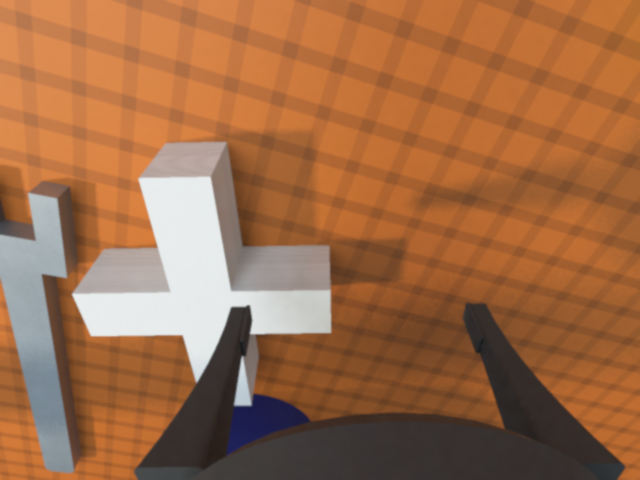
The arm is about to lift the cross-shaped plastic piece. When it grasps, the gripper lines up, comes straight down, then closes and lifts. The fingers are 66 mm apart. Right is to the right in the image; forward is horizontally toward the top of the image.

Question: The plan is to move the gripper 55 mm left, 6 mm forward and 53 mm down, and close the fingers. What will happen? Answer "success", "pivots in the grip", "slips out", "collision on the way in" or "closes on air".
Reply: success

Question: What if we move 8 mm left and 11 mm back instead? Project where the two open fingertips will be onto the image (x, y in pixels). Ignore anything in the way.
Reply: (229, 336) and (432, 334)

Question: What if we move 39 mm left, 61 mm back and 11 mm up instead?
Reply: (158, 453) and (336, 451)

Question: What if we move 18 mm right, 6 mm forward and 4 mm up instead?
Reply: (310, 307) and (534, 304)

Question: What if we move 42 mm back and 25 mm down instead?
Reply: (268, 344) and (428, 342)
